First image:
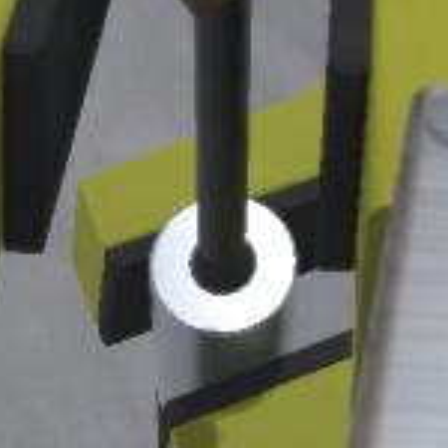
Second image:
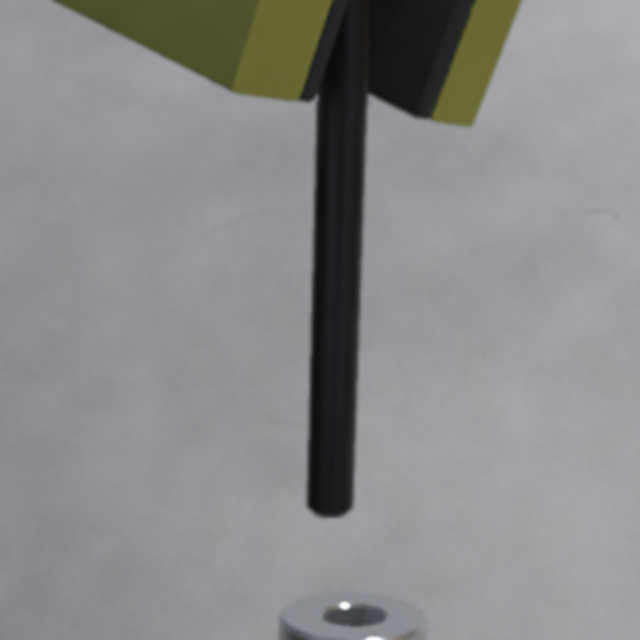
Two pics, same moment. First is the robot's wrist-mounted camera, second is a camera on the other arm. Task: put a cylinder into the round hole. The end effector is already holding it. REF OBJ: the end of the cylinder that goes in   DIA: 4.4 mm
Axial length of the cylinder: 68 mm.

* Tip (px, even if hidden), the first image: (222, 243)
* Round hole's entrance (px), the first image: (223, 262)
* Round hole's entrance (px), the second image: (353, 614)
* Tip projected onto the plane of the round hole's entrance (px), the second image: (326, 608)
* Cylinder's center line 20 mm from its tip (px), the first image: (222, 123)
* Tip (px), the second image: (329, 514)
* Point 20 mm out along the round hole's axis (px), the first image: (223, 150)
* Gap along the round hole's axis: 9.3 mm
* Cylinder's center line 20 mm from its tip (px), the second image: (336, 297)
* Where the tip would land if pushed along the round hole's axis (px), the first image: (222, 292)
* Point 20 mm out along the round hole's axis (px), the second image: (361, 404)
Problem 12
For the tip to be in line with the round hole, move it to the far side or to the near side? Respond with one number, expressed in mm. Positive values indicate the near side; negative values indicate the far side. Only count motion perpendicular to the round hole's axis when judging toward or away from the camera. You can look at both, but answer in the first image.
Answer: -2.9
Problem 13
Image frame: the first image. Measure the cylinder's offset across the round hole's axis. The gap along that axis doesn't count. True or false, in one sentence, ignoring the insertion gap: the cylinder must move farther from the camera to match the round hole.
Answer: True, it must move farther from the camera.
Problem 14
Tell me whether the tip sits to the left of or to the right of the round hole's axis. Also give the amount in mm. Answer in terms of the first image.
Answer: 0.1 mm left
